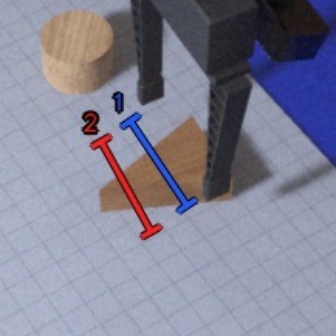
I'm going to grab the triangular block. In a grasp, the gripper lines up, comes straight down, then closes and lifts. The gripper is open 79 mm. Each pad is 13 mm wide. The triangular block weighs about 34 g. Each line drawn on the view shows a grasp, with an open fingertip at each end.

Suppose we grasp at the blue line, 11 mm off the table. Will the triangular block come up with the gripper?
Yes.
